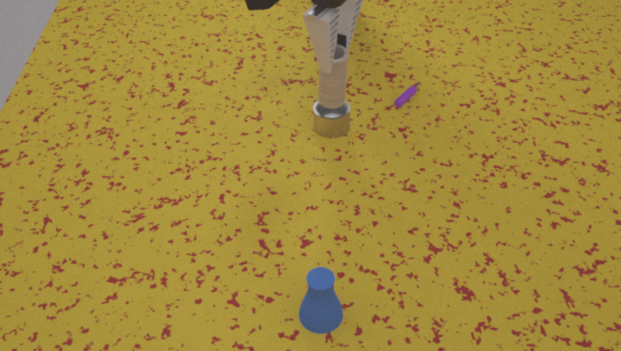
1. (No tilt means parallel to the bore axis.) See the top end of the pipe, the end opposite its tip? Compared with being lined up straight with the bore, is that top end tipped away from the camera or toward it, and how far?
Toward the camera, 7 degrees.
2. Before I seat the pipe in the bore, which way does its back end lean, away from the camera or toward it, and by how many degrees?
Toward the camera, by 7 degrees.
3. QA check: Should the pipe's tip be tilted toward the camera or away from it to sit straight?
The tip should be tilted 7° toward the camera.
